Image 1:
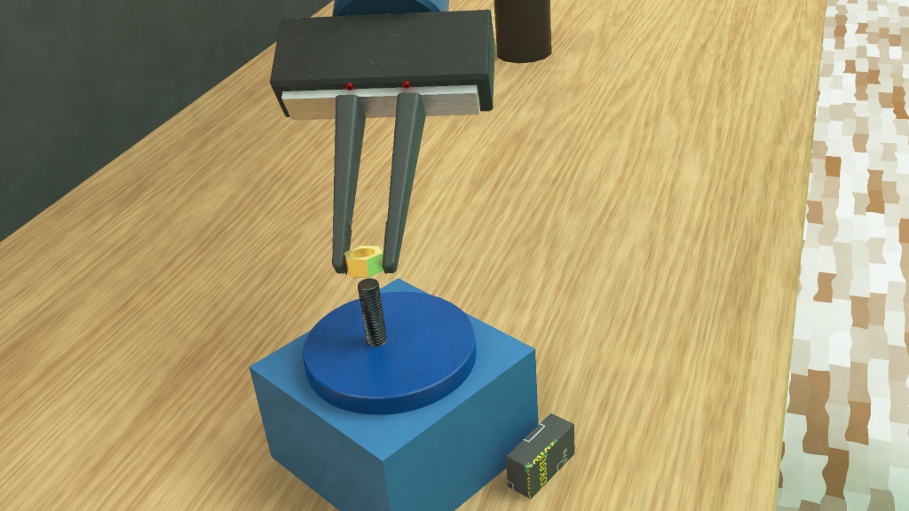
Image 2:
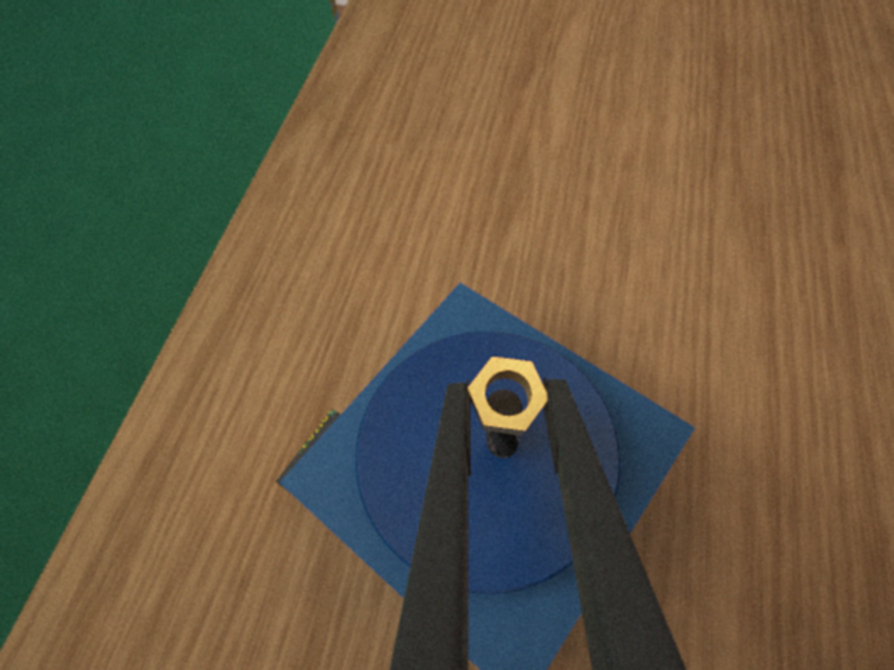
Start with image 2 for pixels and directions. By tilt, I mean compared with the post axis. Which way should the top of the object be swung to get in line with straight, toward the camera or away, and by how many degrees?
Away from the camera, 9°

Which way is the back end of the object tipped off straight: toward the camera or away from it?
The back end is tipped toward the camera.

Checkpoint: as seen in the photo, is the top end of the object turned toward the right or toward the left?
right

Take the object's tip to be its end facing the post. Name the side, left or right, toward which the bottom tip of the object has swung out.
left

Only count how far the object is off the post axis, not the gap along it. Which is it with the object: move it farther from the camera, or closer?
Move it farther from the camera, 1.0 mm.

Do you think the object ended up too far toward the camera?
Yes

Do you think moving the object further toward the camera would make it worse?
Yes
